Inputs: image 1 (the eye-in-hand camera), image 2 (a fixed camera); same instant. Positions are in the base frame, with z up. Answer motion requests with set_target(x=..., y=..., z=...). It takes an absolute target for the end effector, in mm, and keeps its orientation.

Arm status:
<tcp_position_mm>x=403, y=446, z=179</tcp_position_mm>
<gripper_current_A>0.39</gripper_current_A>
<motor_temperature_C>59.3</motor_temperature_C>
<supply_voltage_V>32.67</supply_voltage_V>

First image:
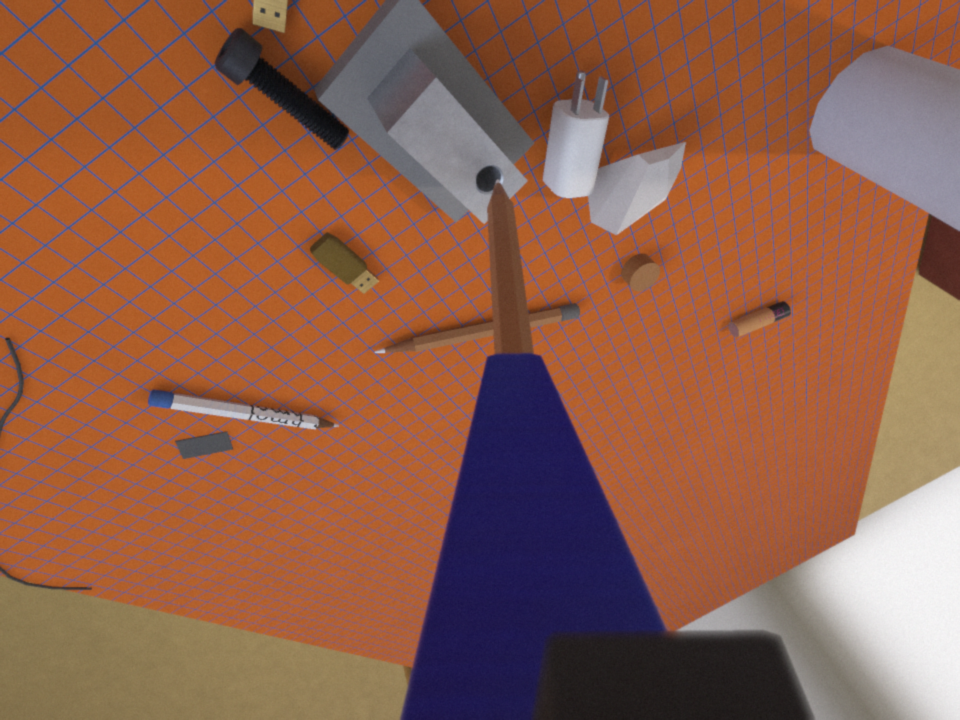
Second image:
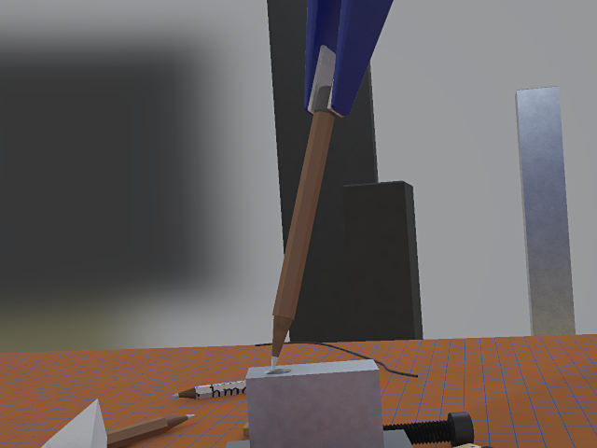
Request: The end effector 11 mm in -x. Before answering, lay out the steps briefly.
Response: Now at x=403, y=446, z=179
Move by x=-11, y=0, z=0
x: 403 - 11 = 392
y: 446 + 0 = 446
z: 179 + 0 = 179
=> set_target(x=392, y=446, z=179)
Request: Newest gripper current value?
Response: 0.39 A
